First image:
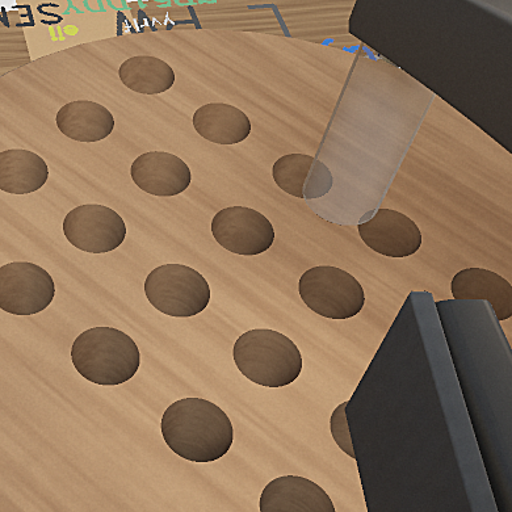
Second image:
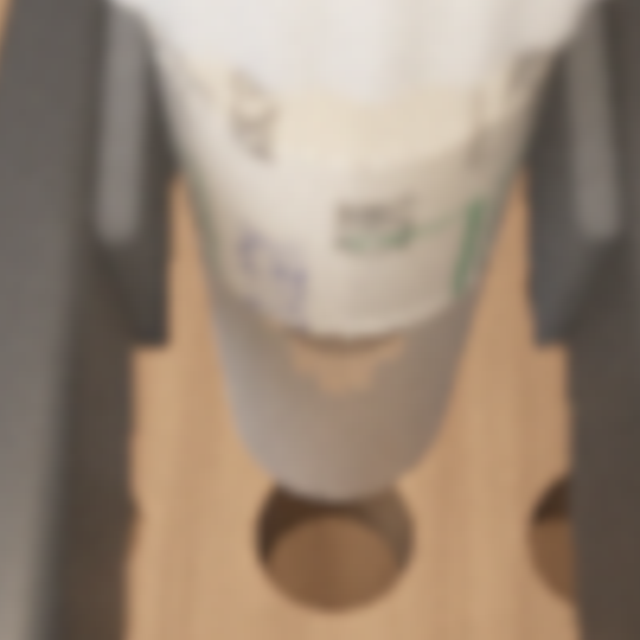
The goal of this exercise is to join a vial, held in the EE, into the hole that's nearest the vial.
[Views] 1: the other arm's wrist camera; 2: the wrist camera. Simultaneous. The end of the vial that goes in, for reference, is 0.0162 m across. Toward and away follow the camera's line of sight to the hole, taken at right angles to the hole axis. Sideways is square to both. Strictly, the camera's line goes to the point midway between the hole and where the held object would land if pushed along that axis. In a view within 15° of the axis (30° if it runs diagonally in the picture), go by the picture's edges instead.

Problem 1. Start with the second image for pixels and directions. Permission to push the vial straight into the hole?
Yes. It's lined up and straight, so slide it straight in.
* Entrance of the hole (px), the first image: (267, 357)
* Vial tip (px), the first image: (339, 199)
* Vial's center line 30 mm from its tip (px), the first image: (385, 97)
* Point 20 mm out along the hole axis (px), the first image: (286, 314)
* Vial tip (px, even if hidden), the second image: (338, 396)
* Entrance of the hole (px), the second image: (334, 535)
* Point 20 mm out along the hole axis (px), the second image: (335, 503)
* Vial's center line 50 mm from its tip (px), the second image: (349, 135)
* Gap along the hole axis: 64 mm
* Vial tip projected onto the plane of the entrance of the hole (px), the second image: (332, 536)
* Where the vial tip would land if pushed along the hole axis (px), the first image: (267, 357)
